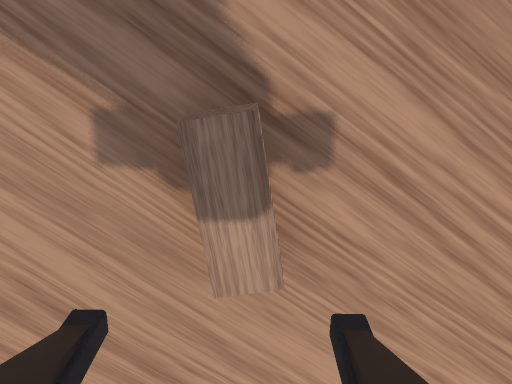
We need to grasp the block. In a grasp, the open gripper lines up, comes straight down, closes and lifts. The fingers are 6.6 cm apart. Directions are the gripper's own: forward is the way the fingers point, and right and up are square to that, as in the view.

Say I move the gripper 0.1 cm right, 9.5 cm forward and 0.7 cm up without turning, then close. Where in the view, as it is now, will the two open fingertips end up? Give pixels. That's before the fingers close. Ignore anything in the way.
(173, 193) and (302, 195)

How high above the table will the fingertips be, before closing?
0.8 cm

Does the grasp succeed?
Yes.

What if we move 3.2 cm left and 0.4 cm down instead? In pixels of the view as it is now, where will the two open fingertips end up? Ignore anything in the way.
(3, 331) and (223, 335)
